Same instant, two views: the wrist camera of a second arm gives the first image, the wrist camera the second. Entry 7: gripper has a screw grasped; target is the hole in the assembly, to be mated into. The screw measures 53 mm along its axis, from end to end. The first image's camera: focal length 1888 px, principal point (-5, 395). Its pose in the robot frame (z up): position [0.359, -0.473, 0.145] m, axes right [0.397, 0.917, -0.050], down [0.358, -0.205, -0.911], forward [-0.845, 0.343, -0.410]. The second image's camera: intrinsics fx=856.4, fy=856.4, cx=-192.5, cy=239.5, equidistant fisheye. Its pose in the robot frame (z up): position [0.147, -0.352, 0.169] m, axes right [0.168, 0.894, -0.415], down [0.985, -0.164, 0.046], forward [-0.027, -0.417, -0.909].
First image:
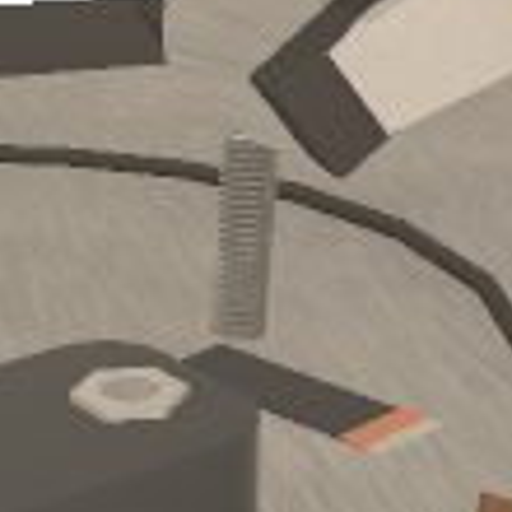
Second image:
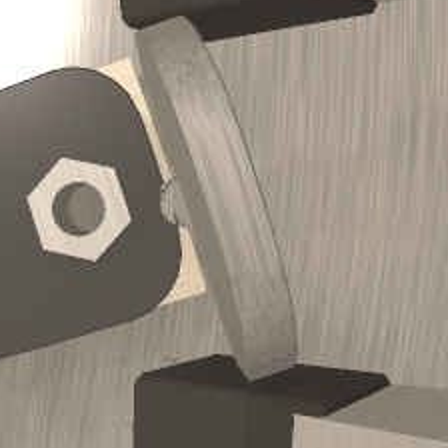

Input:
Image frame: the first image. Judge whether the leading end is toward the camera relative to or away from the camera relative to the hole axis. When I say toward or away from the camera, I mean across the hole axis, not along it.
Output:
Away

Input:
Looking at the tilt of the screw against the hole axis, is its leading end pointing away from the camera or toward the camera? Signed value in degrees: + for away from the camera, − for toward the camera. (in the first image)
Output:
-1.3

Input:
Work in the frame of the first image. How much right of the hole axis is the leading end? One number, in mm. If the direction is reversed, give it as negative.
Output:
15.0

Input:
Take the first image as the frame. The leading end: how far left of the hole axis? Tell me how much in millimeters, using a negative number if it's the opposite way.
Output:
-15.0
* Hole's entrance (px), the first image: (129, 389)
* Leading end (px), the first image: (237, 333)
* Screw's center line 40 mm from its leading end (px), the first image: (257, 48)
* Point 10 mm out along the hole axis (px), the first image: (127, 321)
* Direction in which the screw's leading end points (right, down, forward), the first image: [-0.01, 0.92, 0.39]
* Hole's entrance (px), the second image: (78, 209)
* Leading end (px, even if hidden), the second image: (185, 198)
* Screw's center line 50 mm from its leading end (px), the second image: (230, 197)
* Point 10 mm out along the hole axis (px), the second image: (70, 209)
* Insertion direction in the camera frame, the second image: [0.42, -0.05, 0.91]
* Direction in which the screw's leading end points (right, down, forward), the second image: [0.35, -0.04, 0.93]
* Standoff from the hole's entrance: 5.2 mm
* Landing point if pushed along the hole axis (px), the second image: (185, 199)
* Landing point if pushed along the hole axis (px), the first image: (237, 368)
